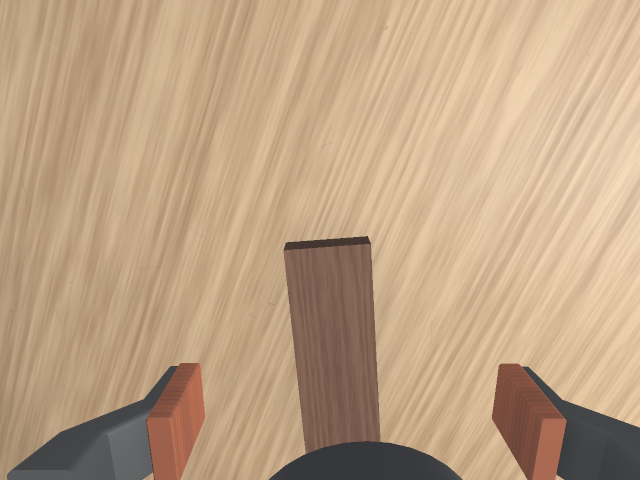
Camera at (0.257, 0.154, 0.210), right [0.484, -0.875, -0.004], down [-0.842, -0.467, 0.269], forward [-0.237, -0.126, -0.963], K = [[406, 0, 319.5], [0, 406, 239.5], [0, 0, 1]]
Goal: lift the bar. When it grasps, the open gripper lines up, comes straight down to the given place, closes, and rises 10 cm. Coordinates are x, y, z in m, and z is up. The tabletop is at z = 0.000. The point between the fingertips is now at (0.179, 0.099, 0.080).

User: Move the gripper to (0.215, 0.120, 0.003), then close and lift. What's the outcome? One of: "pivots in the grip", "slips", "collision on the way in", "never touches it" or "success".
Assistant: success

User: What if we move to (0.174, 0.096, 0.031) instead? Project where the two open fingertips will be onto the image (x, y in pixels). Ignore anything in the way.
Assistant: (233, 339) and (453, 340)

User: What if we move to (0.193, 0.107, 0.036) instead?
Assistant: (226, 303) and (459, 304)

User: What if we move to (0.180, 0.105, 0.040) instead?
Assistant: (216, 332) and (450, 332)

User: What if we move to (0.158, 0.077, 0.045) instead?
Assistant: (246, 399) and (475, 399)
